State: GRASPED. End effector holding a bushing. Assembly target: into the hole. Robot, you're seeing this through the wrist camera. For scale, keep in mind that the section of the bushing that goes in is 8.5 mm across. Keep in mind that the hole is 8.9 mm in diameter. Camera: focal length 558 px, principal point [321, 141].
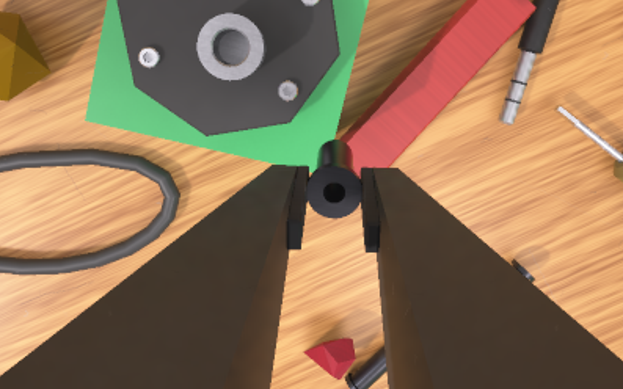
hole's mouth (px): [230, 47]
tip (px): [335, 156]
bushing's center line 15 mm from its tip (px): [334, 179]
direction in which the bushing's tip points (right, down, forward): [0.03, -0.30, 0.95]
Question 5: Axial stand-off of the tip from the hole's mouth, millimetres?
Hard to tell from nearly end-on: roughly 6 to 21 mm. A look from the side would help.
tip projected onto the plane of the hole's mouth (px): [332, 150]
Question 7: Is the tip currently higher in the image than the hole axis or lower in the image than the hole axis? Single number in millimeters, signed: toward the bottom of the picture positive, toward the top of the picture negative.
26.2
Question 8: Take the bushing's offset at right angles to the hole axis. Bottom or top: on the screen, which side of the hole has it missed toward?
bottom
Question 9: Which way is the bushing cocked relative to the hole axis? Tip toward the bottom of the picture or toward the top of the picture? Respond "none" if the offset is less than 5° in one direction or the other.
up
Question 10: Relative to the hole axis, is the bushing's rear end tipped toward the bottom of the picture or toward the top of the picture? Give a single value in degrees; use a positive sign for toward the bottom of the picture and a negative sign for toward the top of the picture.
9
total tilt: 11°
